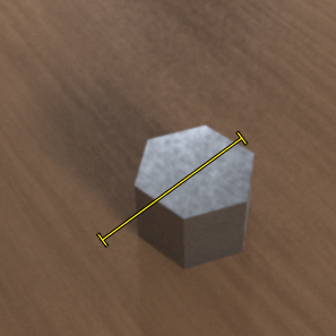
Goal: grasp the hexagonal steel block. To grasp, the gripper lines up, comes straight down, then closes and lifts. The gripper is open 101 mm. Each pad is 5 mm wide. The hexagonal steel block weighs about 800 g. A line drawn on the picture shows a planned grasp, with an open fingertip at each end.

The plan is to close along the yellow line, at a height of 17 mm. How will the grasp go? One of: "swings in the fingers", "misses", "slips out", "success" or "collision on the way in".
success
